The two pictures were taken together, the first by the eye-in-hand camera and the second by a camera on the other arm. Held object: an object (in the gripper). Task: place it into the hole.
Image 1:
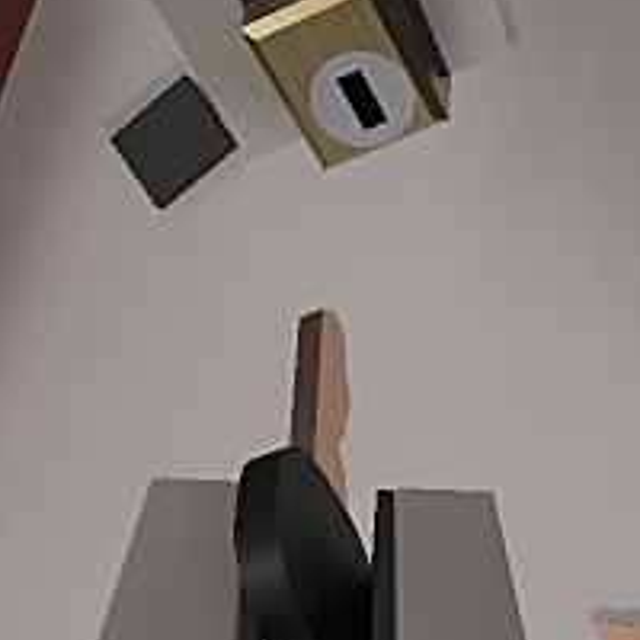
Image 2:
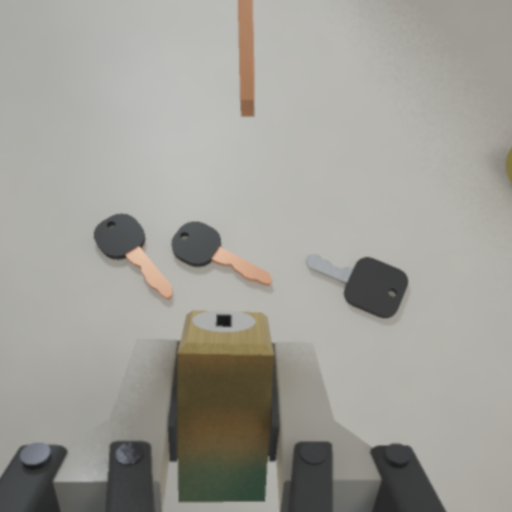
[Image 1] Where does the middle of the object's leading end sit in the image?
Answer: [326, 322]
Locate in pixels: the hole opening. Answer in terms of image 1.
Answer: [362, 100]
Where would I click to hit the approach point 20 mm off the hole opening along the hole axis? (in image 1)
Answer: [351, 182]
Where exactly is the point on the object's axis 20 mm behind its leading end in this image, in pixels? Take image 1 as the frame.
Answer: [320, 441]
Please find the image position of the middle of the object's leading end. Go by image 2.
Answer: [248, 116]
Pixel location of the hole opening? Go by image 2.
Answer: [224, 320]
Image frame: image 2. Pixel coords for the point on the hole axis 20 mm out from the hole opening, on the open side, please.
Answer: [226, 225]
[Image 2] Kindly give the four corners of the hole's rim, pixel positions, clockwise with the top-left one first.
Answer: [216, 314], [232, 314], [232, 327], [215, 327]
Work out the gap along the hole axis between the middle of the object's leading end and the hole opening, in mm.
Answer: 40
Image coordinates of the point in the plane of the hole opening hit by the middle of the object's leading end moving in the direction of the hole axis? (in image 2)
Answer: [240, 314]
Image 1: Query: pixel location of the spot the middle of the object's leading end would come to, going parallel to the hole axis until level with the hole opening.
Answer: [352, 136]
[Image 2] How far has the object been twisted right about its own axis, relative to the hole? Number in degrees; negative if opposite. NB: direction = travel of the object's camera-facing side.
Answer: -3
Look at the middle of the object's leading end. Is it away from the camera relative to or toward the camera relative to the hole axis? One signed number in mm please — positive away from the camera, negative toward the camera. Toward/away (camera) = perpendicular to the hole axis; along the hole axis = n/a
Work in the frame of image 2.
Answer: 4
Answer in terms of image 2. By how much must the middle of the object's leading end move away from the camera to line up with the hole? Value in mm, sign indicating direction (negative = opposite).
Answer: -4
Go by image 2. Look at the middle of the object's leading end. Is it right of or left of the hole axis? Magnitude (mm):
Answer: 3 mm right
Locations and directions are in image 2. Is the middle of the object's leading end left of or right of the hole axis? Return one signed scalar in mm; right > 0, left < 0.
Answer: 3
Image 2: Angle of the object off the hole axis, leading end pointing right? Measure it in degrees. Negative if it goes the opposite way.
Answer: 3
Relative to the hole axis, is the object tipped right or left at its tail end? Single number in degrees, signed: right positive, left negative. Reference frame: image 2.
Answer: -3
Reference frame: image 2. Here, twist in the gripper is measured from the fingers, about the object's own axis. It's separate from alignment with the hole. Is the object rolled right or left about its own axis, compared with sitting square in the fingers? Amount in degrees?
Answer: 27° right
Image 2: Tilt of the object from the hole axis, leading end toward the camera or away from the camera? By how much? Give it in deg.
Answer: 0°
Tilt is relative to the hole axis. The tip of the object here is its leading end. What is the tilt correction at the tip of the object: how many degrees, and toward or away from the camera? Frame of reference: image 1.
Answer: 2° toward the camera
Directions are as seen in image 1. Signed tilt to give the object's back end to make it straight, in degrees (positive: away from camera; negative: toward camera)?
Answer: +2°
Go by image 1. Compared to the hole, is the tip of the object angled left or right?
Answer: Left.
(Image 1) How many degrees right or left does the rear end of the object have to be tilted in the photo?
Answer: 3° left.
